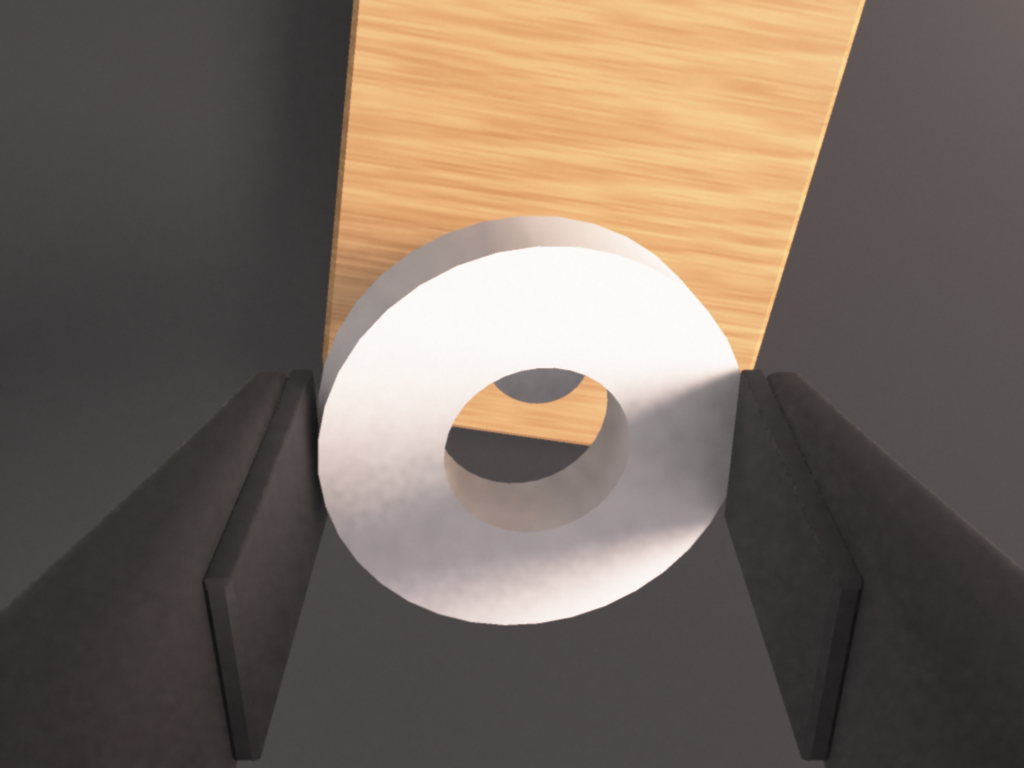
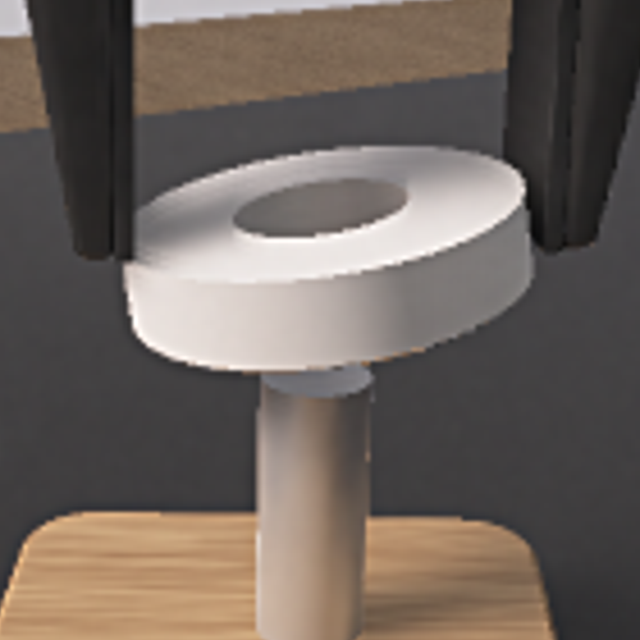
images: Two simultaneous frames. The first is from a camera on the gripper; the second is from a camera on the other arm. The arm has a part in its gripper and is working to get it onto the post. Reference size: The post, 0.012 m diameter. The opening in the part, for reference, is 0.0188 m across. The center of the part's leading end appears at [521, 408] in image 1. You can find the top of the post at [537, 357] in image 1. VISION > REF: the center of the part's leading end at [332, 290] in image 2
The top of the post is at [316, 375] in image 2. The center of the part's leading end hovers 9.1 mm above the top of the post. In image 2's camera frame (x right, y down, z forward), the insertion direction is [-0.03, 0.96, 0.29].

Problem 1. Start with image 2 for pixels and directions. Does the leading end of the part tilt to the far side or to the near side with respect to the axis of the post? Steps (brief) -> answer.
If it were straight, the part would be seen about 71° from end-on
It's seen about 70° from end-on
Its rear end leans 71 - 70 = 1° to the near side, so its leading end points to the far side
=> Far side

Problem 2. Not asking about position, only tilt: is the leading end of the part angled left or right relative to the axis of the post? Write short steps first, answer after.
Leading end at [332, 290]
10 mm back along its center line: [320, 201]
If it were straight, that would be at [335, 199]
The difference has a component of 15.4 px left
At about 9.52 px/mm, that's 15.4 / 9.52 = 1.6 mm
Its rear end leans asin(1.6 / 10) = 9° that way, so its leading end points right
=> Right

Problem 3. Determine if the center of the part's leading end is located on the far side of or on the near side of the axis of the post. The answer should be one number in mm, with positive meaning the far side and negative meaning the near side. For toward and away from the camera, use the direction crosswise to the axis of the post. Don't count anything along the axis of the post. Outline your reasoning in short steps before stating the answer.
Image 2: leading end at [332, 290], post at [316, 375]
Image 1: leading end at [521, 408], post at [537, 357]
Let g be the gap along the axis, d the offset away from image 2's camera, and s the offset to the right in image 2
s ≈ 1.5 mm
In image 2 it looks 9.2 mm out along the axis: 0.93 g + 0.37 d = 9.2
In image 1 it looks 5.4 mm out along the axis: 0.44 g + 0.88 d - 0.2 s = 5.4
Solving: g = 9.1 mm, d = 1.9 mm
=> 1.9

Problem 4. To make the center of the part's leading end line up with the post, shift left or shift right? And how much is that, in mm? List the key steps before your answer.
Leading end at [332, 290], post at [316, 375]
Gap along the axis ≈ 9.1 mm
Pushed straight on, it lands at [330, 369]
Its miss has a component of 13.9 px right
Scale that way ≈ 9.28 px/mm
Offset = 13.9 / 9.28 = 1.5 mm
=> 1.5 mm left
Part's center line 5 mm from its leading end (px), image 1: [530, 431]
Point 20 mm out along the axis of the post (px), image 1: [541, 447]
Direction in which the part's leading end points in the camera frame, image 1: [-0.17, -0.45, 0.88]
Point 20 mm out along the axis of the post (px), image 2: [321, 196]
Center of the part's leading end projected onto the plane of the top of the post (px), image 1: [521, 370]

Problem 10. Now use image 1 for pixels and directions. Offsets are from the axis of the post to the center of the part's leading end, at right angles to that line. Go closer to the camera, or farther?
Closer.

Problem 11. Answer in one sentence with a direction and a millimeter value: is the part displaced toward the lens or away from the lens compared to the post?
It is displaced 1.6 mm away from the lens.
